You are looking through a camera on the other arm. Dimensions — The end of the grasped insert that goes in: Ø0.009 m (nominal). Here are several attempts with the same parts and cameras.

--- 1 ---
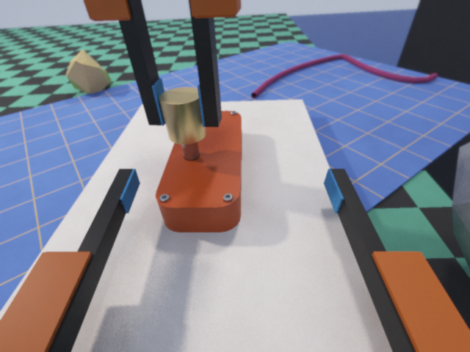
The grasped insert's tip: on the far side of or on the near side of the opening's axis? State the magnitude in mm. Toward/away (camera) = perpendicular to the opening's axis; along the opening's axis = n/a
0.0 mm
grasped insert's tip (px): [191, 155]
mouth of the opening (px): [191, 155]

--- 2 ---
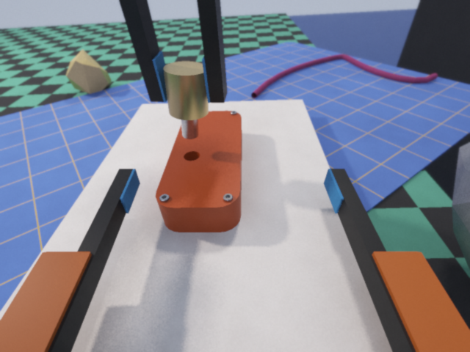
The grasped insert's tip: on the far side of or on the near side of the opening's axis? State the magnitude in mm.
far side, 3.3 mm
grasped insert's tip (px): [190, 135]
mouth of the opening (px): [191, 155]

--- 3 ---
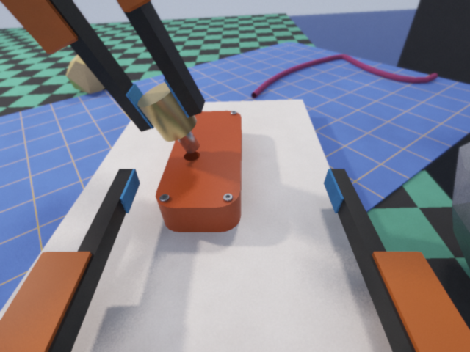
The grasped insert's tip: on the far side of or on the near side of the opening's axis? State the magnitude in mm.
far side, 1.3 mm
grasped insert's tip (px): [193, 148]
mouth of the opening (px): [191, 155]

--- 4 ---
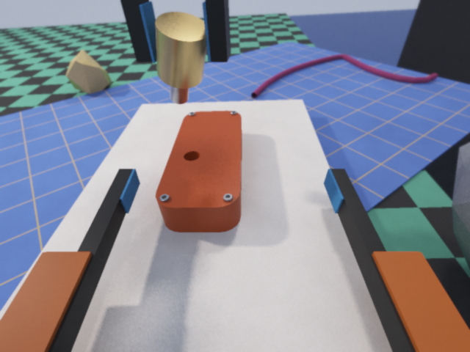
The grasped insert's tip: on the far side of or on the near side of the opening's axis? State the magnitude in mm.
far side, 4.1 mm
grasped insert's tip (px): [179, 98]
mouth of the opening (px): [191, 155]

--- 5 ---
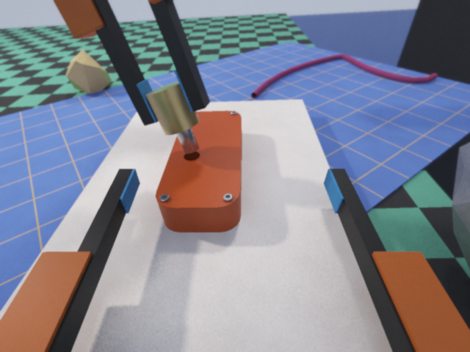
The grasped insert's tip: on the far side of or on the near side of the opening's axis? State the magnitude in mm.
far side, 1.6 mm
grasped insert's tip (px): [192, 149]
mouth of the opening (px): [191, 155]

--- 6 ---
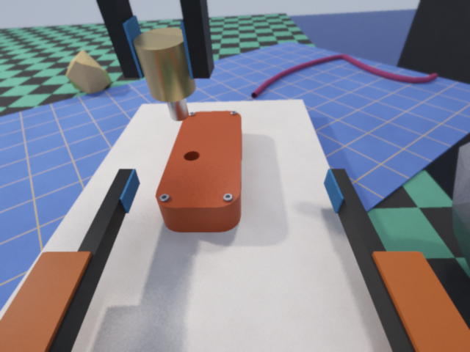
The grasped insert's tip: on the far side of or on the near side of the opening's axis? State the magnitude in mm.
near side, 4.8 mm
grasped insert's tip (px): [179, 115]
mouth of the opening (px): [191, 155]

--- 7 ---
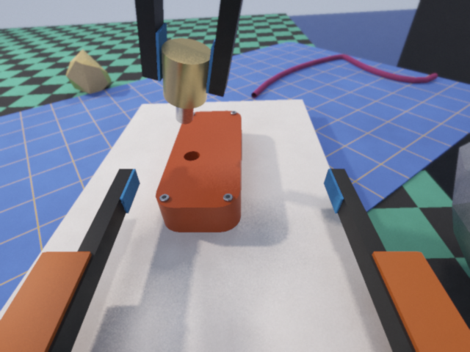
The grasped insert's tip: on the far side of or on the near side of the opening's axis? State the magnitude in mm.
far side, 1.4 mm
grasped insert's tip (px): [184, 118]
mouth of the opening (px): [191, 155]

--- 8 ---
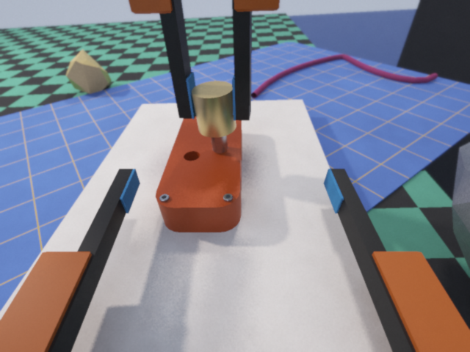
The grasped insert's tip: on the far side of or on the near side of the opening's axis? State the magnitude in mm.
far side, 1.9 mm
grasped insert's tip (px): [220, 148]
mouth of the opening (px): [191, 155]
